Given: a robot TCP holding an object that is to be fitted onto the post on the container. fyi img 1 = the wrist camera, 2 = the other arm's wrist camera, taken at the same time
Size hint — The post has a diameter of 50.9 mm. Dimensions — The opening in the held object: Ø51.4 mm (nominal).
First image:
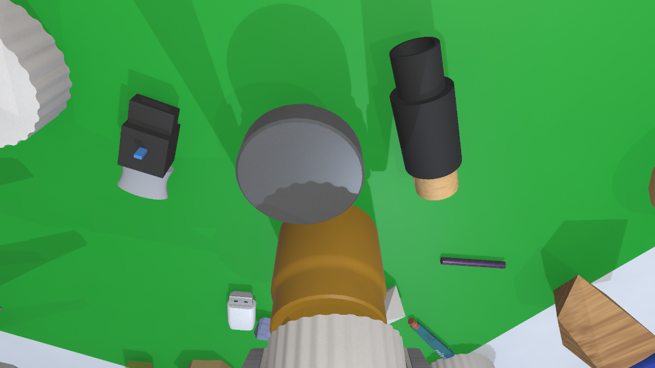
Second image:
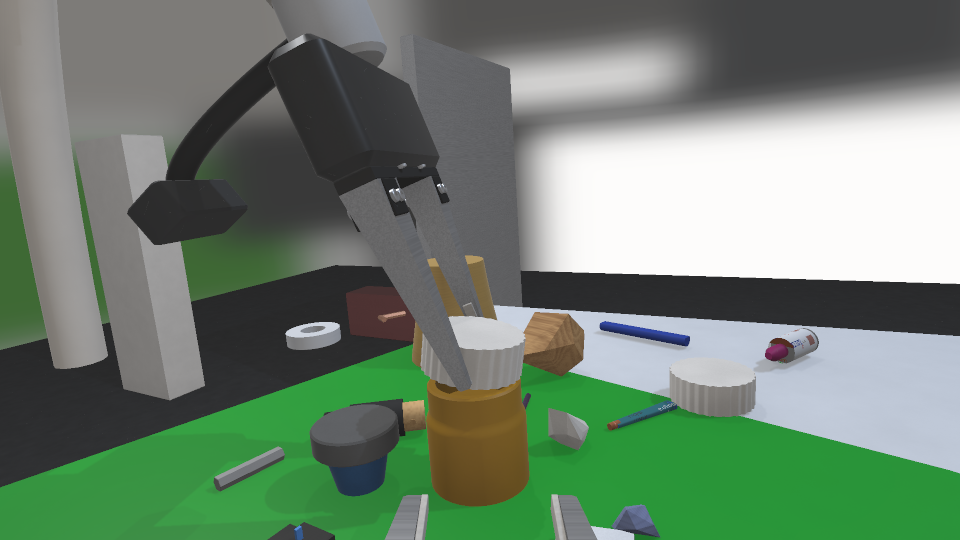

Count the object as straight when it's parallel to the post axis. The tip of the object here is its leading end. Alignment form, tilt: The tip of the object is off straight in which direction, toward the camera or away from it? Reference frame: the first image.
The tip is off straight by 9° toward the camera.

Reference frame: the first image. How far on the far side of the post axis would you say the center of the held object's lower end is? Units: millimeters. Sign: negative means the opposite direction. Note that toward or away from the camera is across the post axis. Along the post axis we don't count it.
-1.4

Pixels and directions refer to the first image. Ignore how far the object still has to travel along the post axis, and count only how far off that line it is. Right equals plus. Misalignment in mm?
2.8 mm

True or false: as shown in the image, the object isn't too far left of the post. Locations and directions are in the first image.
True

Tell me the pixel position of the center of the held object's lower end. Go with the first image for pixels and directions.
(335, 343)

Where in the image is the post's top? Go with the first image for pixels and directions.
(328, 333)

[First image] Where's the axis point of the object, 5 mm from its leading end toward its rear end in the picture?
(335, 356)

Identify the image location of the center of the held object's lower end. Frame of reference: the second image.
(471, 367)

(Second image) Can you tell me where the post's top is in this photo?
(473, 379)

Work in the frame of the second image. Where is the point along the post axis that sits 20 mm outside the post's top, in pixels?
(471, 344)

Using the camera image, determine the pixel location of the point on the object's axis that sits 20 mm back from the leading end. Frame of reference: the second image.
(474, 333)

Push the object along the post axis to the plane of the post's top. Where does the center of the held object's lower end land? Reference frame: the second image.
(471, 377)

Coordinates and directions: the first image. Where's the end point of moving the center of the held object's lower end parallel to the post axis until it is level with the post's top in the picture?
(335, 331)
